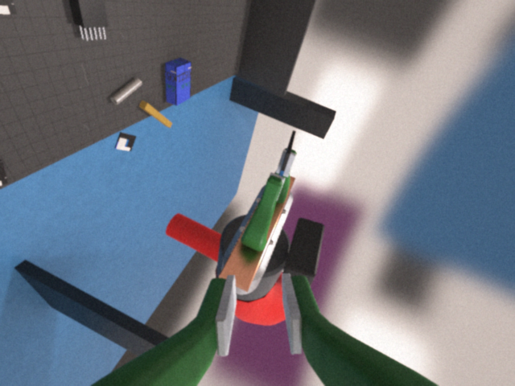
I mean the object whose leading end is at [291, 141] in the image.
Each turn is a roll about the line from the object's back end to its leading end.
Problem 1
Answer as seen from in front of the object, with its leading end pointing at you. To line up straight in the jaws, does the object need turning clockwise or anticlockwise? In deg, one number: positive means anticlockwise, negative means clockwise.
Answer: -8
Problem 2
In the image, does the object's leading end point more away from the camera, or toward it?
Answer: toward
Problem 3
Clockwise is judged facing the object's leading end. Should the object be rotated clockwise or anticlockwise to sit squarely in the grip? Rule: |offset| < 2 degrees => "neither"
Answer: clockwise
